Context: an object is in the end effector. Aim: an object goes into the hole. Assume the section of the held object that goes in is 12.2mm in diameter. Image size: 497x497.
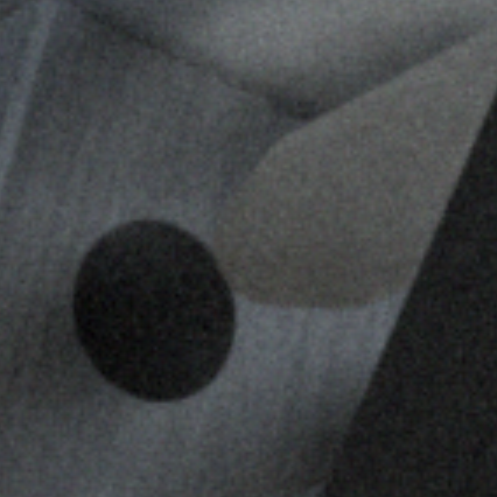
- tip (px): (263, 249)
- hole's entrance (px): (157, 309)
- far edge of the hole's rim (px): (226, 275)
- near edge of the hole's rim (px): (82, 345)
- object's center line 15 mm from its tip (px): (410, 179)
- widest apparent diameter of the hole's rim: 186 px
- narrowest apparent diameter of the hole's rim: 160 px
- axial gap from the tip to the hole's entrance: 9 mm
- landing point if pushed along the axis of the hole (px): (179, 290)
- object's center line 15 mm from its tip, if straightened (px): (411, 177)
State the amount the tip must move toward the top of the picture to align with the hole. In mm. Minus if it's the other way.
0
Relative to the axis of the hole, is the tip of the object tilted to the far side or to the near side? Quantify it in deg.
far side, 1 deg
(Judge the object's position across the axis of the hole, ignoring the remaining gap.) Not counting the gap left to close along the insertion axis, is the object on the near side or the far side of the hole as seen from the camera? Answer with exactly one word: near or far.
far
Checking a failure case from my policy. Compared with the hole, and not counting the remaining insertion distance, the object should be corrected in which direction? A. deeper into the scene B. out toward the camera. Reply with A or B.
B
